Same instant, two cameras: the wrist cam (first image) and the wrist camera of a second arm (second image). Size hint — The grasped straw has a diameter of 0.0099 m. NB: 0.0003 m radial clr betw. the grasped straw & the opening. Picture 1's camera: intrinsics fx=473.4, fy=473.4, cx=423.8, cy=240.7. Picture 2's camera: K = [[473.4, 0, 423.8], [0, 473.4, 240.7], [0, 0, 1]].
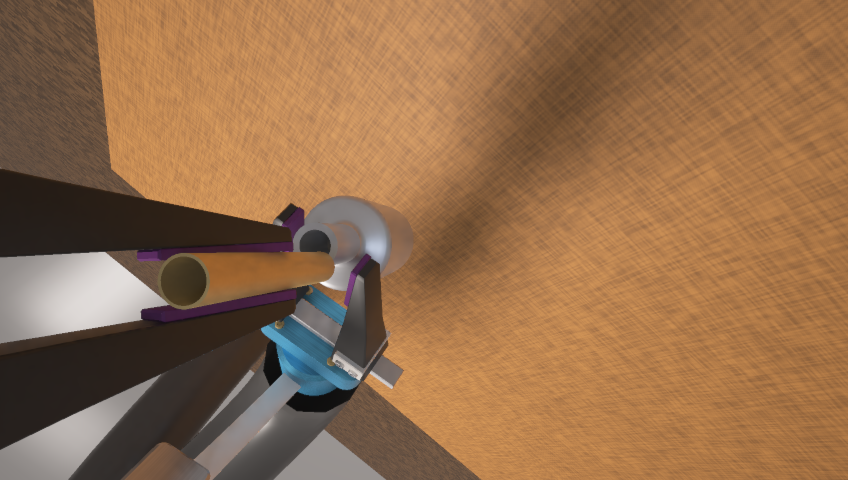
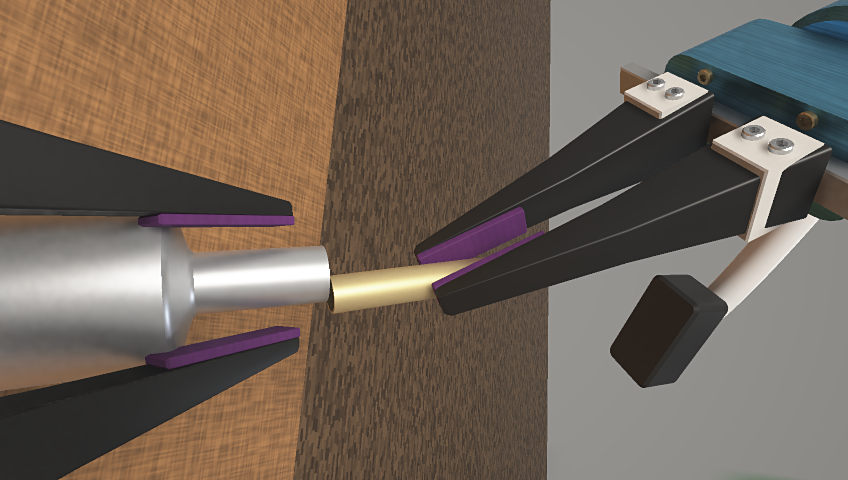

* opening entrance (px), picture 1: (315, 245)
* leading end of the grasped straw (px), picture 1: (319, 267)
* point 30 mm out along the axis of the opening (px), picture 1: (277, 249)
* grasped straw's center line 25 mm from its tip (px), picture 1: (288, 270)
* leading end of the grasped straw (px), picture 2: (329, 294)
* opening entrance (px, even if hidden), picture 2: (323, 273)
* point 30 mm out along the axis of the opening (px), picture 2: (426, 266)
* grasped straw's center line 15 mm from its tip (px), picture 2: (384, 287)
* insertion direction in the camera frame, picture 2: [-0.92, 0.05, -0.39]
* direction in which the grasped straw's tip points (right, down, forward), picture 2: [-0.91, 0.09, -0.41]
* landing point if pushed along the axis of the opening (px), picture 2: (328, 294)
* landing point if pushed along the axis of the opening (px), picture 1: (320, 266)
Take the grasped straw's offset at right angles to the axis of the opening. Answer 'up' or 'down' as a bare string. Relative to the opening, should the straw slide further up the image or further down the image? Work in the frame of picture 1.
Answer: up
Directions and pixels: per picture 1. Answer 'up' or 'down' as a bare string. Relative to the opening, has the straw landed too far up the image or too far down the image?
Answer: down
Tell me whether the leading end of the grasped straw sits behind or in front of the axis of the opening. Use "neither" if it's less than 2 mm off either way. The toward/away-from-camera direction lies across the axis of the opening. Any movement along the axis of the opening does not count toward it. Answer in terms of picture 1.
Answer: neither
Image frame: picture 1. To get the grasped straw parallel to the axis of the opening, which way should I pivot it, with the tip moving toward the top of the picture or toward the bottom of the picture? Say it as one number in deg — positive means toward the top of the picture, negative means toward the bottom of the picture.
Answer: +2
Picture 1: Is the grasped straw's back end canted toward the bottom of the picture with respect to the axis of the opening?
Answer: no
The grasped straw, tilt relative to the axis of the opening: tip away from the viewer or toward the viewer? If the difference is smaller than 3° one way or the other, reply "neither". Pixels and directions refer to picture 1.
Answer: neither
